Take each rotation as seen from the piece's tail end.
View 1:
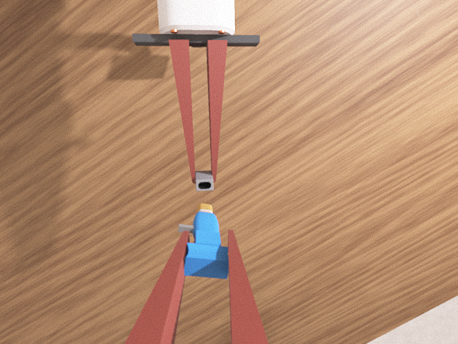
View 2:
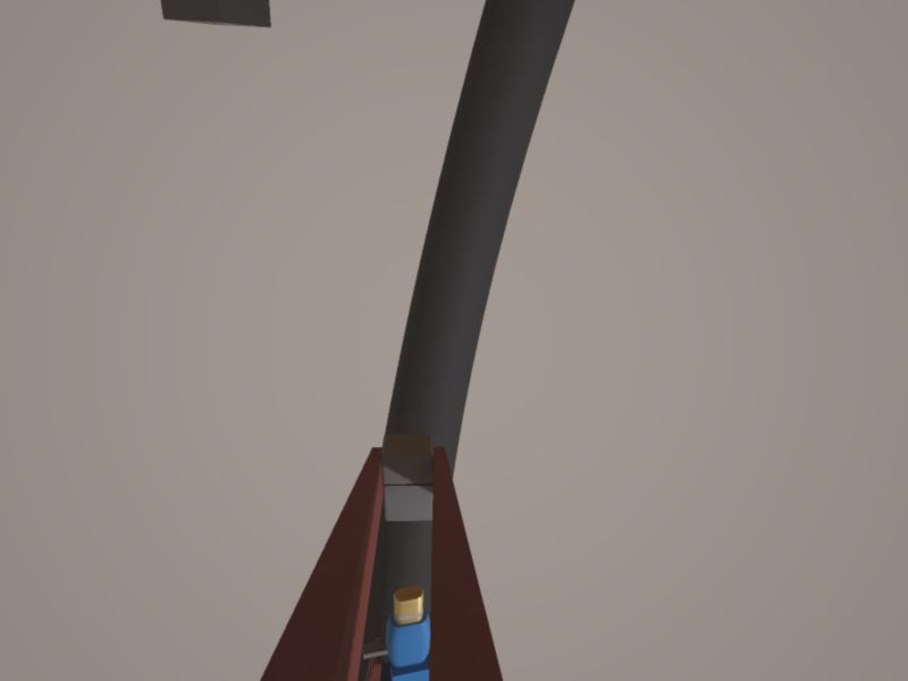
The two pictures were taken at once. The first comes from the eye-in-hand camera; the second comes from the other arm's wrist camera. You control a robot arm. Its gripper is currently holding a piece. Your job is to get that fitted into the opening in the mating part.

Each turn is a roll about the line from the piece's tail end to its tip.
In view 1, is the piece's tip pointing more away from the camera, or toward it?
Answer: away
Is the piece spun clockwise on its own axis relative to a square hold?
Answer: yes
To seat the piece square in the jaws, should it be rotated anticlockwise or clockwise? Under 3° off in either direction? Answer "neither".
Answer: anticlockwise
